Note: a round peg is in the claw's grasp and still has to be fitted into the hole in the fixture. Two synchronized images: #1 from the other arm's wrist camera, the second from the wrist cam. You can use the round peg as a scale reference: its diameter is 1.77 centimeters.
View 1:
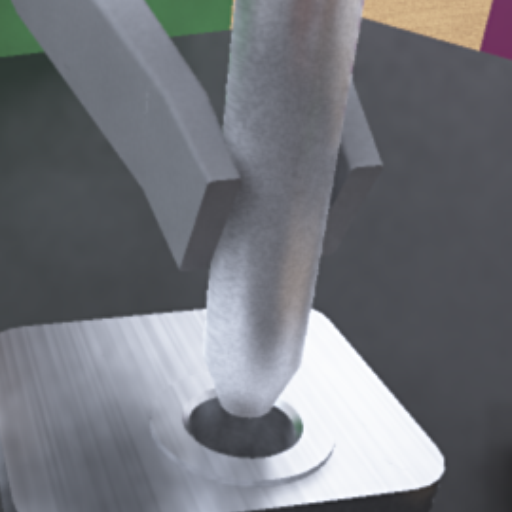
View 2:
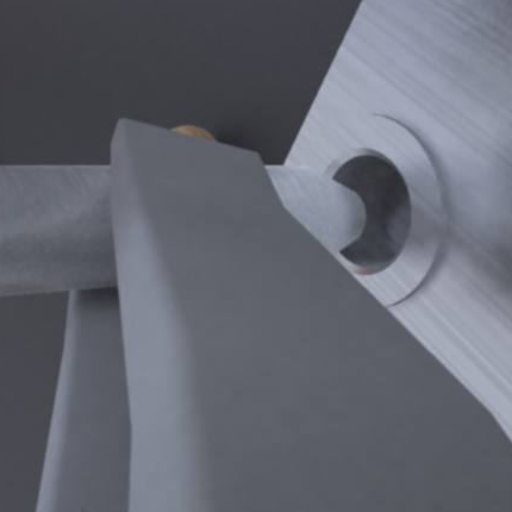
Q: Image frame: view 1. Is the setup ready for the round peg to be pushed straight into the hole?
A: Yes. It's lined up and straight, so push it straight in.
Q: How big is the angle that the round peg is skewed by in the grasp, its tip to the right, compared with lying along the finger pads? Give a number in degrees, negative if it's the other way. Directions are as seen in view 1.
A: 0
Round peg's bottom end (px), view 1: [245, 402]
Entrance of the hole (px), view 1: [242, 420]
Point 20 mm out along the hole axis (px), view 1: [254, 328]
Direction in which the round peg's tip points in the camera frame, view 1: [0.01, 0.82, 0.58]
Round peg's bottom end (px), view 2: [345, 215]
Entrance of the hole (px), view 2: [360, 211]
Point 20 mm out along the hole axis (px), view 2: [274, 215]
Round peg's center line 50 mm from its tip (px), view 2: [97, 226]
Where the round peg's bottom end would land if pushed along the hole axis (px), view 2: [360, 215]
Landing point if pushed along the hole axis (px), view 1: [243, 418]
